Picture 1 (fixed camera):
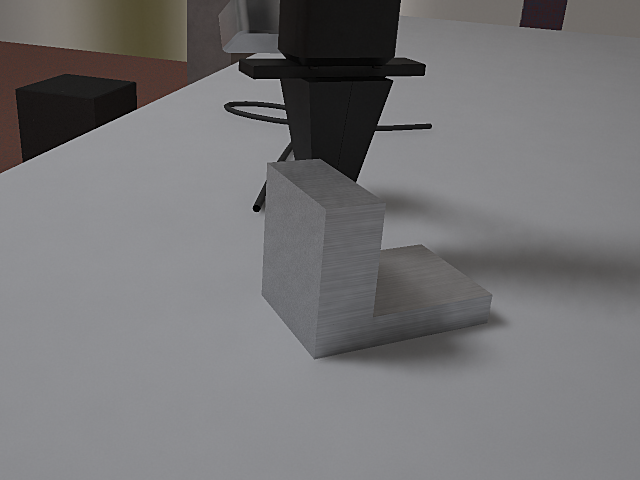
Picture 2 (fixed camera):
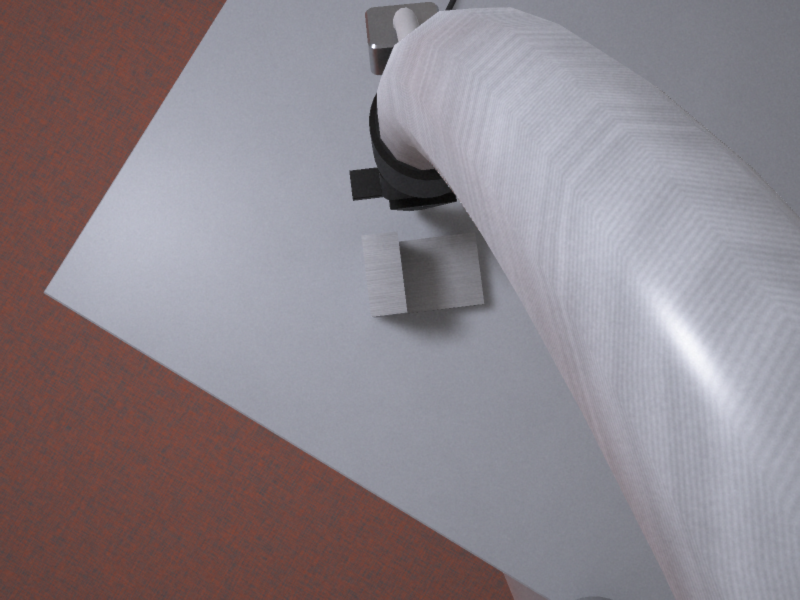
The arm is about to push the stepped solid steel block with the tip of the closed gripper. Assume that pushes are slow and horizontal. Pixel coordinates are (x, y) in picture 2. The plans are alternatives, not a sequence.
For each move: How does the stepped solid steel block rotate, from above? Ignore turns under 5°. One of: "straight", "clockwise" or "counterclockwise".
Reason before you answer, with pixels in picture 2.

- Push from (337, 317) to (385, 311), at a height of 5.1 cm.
Center of mass: (405, 276)
Looking along the push, its line passes 2.7 cm right of the center of mass.
Pushing on the right turns it counterclockwise.
Answer: counterclockwise

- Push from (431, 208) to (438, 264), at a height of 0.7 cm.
Center of mass: (405, 276)
Looking along the push, its line passes 2.9 cm left of the center of mass.
Pushing on the left turns it clockwise.
Answer: clockwise

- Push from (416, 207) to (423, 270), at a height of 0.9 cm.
Center of mass: (405, 276)
Looking along the push, its line passes 1.6 cm left of the center of mass.
Pushing on the left turns it clockwise.
Answer: clockwise

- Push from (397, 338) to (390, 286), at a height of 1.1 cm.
Center of mass: (405, 276)
Looking along the push, its line passes 1.3 cm left of the center of mass.
Pushing on the left turns it clockwise.
Answer: clockwise

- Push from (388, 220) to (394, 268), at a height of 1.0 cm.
Center of mass: (405, 276)
Looking along the push, its line passes 0.8 cm right of the center of mass.
Pushing on the right turns it counterclockwise.
Answer: counterclockwise

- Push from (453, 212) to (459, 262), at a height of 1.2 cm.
Center of mass: (405, 276)
Looking along the push, its line passes 4.6 cm left of the center of mass.
Pushing on the left turns it clockwise.
Answer: clockwise
